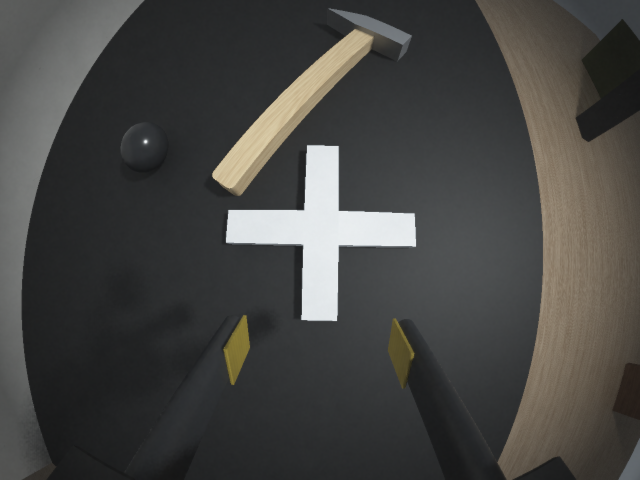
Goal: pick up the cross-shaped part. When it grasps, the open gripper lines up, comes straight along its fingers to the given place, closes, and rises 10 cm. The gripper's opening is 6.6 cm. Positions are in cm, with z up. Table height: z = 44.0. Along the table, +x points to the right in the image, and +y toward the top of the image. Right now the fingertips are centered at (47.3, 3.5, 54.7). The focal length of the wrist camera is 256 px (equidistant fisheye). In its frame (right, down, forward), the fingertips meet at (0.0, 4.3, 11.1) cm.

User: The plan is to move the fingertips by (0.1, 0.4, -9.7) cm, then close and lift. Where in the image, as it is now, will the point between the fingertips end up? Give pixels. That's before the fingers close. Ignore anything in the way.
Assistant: (320, 304)

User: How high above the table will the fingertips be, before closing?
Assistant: 1.0 cm

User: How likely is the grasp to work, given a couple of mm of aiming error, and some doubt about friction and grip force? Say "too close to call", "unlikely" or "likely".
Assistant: likely

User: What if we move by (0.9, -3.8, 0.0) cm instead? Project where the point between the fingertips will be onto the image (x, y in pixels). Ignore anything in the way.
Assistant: (337, 408)

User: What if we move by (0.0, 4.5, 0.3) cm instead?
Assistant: (319, 237)

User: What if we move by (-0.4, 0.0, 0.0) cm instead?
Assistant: (310, 335)

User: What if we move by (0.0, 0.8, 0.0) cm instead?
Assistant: (319, 319)
